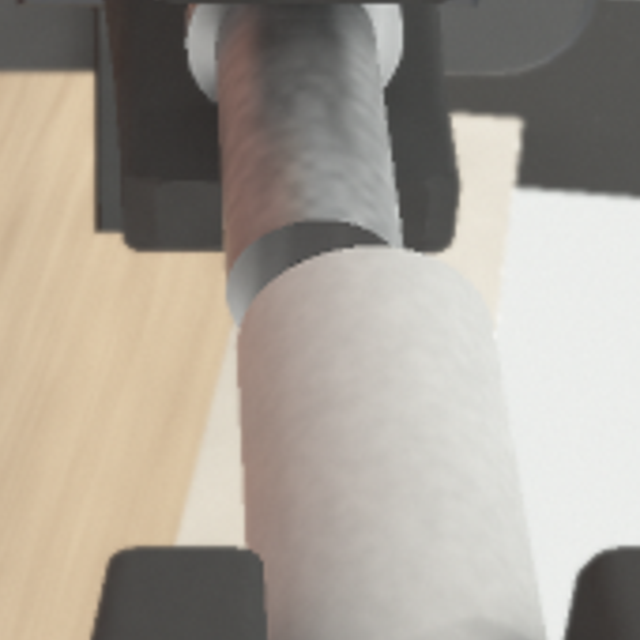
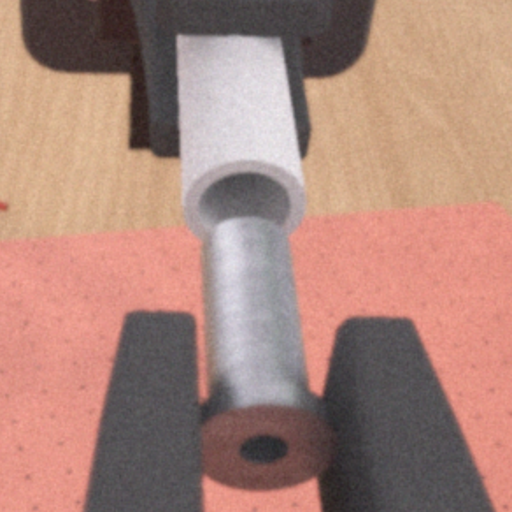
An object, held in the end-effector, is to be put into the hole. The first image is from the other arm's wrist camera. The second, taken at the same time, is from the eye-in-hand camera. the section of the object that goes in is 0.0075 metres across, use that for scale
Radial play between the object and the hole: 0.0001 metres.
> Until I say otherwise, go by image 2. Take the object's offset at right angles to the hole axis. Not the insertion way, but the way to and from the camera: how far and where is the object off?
1.7 mm too far from the camera
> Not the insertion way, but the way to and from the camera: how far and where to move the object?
1.7 mm closer to the camera
